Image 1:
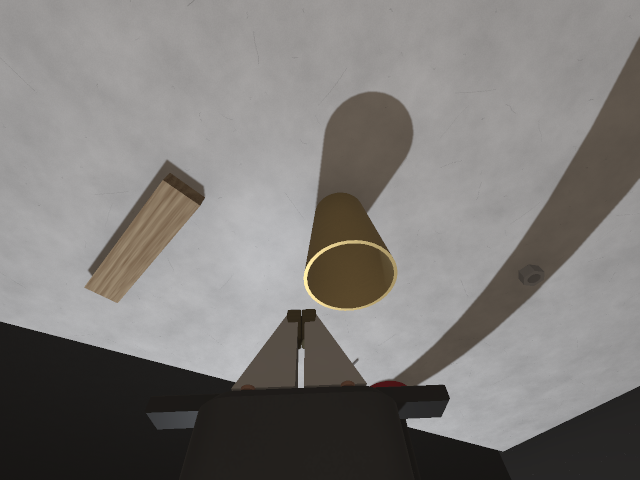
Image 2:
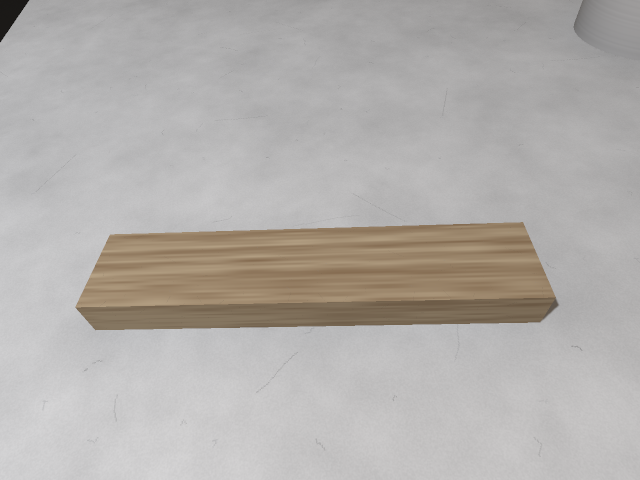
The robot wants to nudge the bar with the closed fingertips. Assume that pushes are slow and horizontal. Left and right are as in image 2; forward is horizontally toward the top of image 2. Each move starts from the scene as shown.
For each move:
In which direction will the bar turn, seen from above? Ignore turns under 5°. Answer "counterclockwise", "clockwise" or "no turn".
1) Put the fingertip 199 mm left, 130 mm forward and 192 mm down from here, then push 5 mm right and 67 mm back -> clockwise
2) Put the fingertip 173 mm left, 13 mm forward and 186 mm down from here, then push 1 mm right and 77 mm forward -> counterclockwise
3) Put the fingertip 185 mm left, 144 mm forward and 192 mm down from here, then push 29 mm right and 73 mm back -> clockwise
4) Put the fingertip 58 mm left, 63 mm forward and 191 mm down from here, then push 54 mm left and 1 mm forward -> no turn
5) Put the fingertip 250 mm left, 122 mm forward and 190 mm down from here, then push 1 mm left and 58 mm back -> counterclockwise
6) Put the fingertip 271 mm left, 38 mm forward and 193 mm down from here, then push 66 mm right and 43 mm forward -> clockwise
